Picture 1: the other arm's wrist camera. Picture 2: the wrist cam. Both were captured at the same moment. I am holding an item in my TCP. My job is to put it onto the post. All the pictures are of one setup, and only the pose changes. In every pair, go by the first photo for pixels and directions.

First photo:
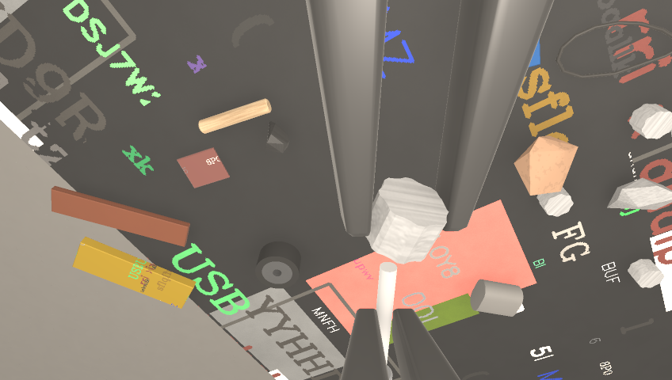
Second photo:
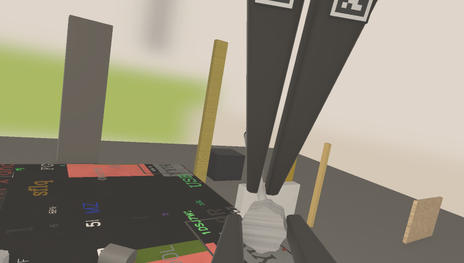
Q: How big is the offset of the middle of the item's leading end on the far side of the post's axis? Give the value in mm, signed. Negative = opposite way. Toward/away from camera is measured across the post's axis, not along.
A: -1.0
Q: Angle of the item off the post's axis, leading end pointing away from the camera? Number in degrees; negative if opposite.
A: 10
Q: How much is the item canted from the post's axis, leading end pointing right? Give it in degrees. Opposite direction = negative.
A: -17
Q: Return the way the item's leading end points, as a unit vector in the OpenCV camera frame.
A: [-0.28, 0.76, 0.59]

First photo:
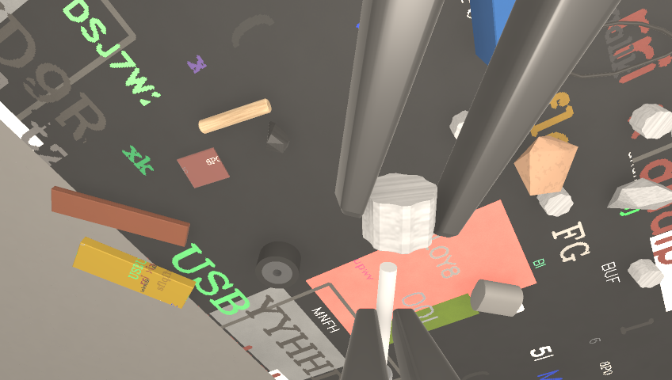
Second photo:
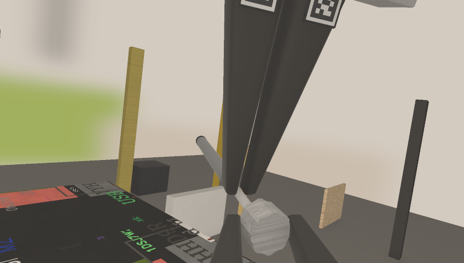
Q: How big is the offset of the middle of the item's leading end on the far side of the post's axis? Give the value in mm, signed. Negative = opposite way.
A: -1.9
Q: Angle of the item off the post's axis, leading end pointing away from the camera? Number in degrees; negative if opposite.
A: 2
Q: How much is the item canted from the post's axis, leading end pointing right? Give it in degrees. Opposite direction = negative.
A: 4
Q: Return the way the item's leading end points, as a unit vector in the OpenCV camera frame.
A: [0.05, 0.90, 0.44]

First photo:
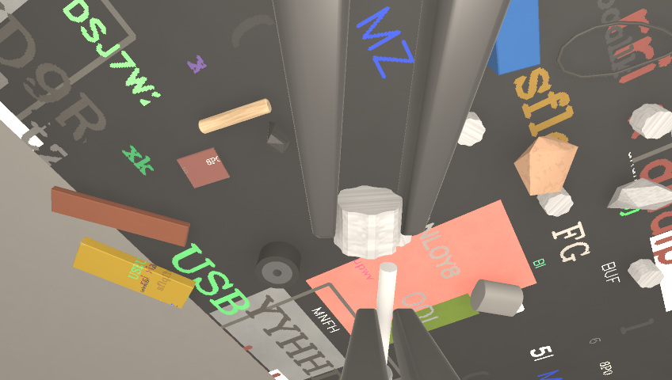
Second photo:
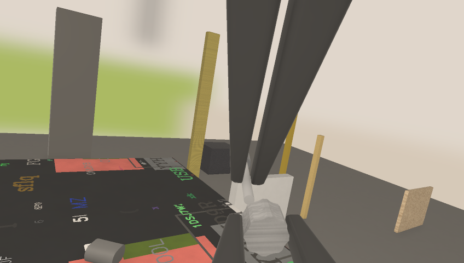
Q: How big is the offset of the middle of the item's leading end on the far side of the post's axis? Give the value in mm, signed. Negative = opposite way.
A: 4.1
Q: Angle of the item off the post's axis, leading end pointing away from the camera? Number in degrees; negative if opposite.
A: -1
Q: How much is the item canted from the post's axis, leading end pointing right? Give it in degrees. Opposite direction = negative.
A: 2
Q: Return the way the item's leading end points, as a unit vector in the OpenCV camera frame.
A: [0.01, 0.92, 0.40]

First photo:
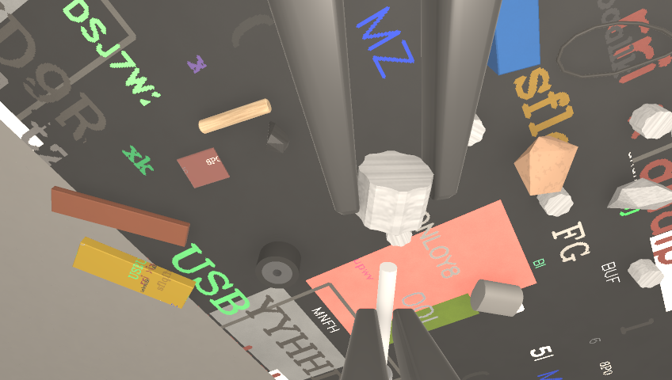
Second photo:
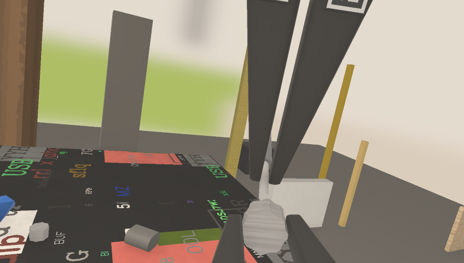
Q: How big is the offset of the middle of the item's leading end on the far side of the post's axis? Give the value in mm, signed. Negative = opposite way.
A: 0.9
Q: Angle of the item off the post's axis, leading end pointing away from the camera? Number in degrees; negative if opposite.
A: 9
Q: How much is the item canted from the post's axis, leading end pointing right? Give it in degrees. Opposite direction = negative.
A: -4
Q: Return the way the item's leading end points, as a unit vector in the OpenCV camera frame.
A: [-0.06, 0.82, 0.57]
